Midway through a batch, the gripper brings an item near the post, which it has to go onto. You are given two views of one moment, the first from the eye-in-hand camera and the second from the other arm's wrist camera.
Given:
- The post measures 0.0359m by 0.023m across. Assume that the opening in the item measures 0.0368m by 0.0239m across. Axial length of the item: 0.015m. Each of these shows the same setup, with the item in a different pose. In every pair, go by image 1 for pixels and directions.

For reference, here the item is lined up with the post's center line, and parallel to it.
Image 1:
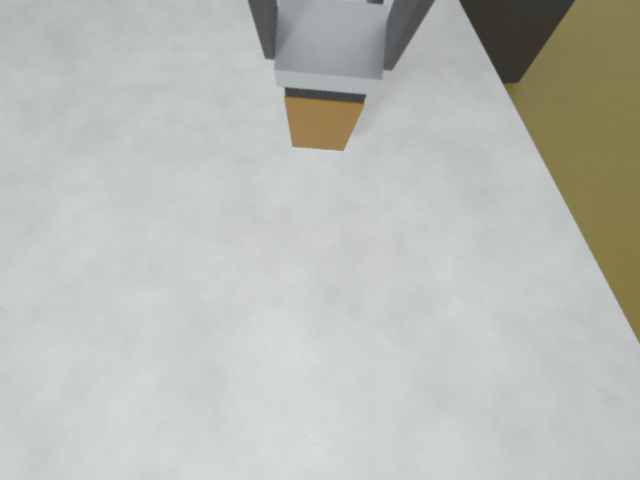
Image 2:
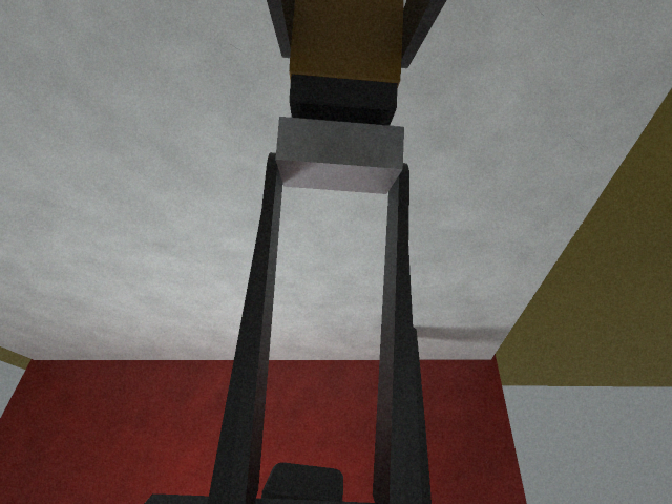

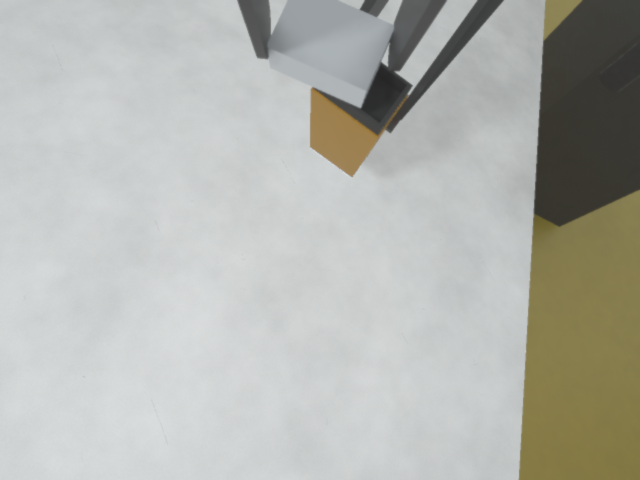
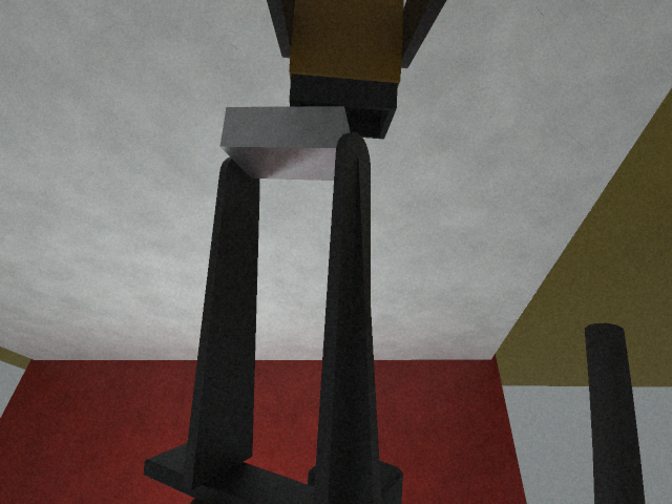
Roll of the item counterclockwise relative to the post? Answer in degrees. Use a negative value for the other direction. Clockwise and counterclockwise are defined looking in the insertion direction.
+12
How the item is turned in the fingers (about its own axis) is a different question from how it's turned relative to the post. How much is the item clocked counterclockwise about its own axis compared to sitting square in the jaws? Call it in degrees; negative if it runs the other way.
-20
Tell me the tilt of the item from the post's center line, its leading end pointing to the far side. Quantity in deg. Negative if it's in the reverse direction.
-2
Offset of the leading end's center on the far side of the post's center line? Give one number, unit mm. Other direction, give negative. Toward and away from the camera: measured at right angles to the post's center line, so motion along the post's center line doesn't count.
+4.7
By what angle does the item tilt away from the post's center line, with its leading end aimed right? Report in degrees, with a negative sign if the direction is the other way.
+1
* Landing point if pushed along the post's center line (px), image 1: [328, 62]

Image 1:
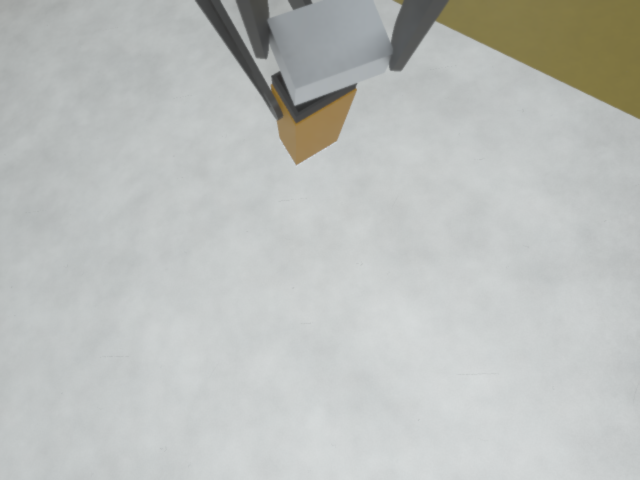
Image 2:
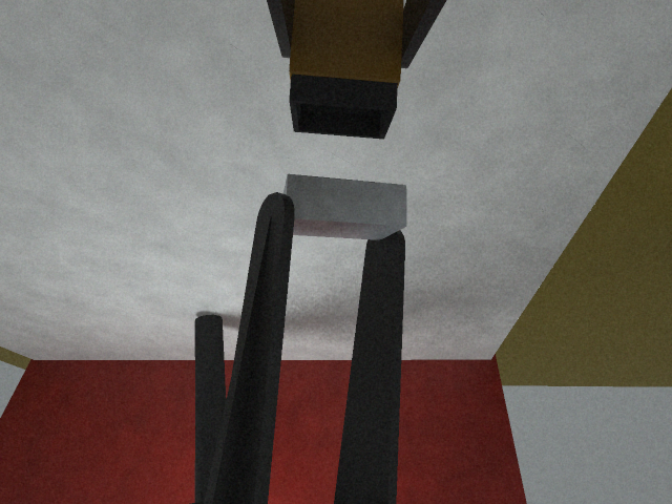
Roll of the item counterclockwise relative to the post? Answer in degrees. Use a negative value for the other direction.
-9
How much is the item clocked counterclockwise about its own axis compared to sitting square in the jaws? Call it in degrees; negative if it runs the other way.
+27
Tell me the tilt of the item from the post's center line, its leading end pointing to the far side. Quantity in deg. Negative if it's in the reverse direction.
-2
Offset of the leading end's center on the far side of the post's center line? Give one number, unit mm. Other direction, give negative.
-2.9
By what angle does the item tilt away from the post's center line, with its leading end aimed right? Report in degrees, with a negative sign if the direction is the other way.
-1
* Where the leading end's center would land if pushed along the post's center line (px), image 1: [322, 85]

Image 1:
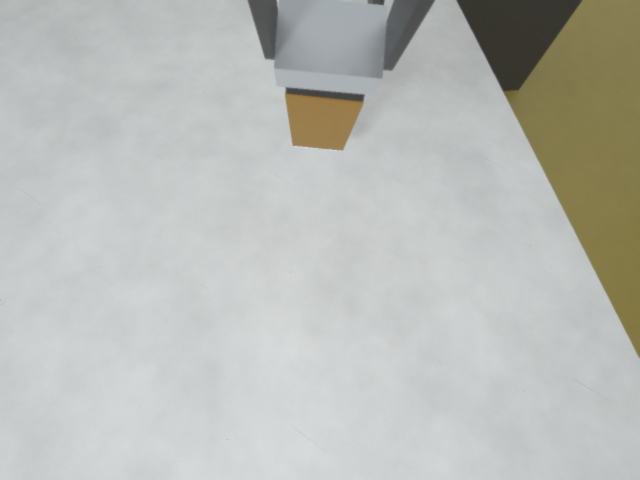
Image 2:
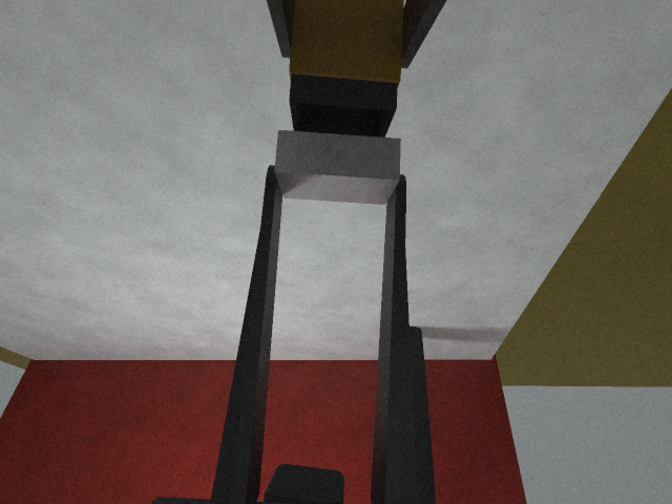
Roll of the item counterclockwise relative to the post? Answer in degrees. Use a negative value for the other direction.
+1
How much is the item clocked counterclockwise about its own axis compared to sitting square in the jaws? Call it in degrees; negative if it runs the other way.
0
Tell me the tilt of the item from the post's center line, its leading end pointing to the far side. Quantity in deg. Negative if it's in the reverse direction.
-2
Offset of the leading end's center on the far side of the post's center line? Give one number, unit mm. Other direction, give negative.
-2.9
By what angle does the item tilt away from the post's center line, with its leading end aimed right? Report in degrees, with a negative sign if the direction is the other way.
0
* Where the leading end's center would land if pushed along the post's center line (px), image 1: [326, 70]

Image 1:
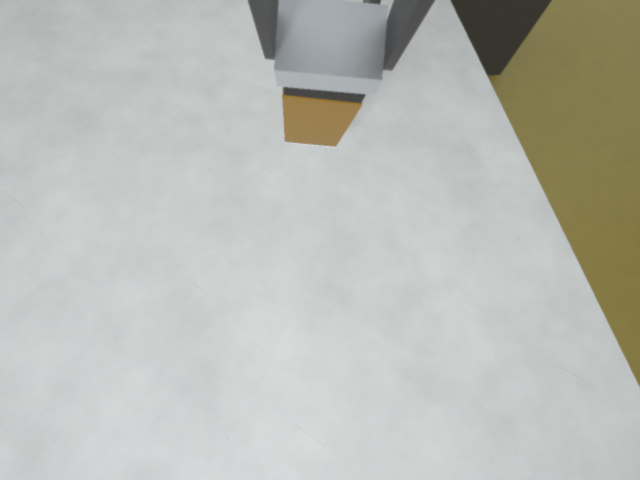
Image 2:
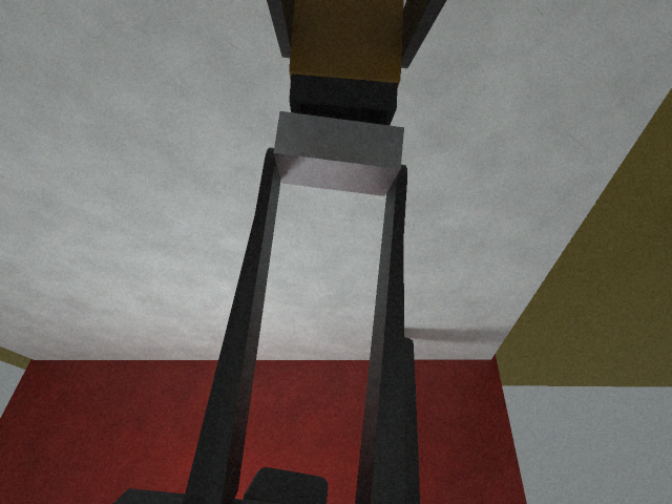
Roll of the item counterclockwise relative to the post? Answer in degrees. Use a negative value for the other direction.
0
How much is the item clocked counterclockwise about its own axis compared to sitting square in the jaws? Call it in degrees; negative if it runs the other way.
0
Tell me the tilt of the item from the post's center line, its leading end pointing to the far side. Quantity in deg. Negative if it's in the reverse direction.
-1
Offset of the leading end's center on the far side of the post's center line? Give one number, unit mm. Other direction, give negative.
+0.1
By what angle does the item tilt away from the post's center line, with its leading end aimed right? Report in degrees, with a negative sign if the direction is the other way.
+3
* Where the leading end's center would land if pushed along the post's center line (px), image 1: [326, 64]

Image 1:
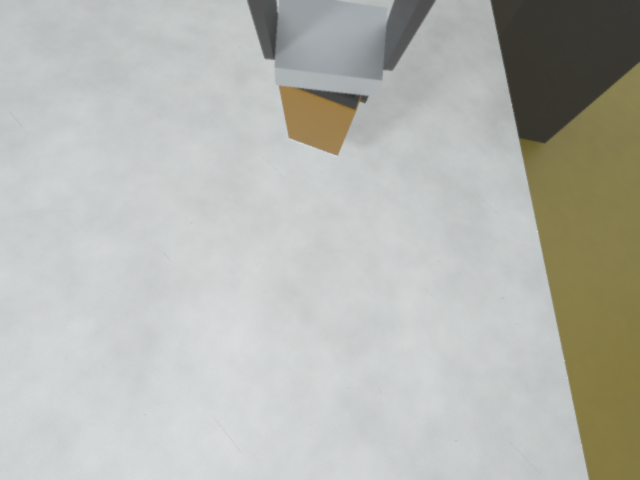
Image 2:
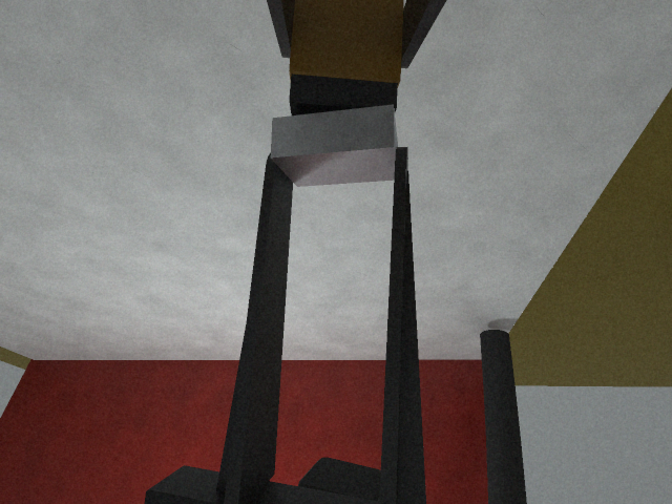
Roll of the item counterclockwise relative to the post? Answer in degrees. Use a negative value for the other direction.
+15
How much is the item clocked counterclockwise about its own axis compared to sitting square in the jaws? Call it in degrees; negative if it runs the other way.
0
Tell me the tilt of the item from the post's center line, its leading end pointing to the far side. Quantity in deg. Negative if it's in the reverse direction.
-2
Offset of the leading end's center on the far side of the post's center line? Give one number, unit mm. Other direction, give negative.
-0.2
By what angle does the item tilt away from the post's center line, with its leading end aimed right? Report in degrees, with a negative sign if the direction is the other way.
-3
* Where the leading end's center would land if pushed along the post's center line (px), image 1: [326, 62]
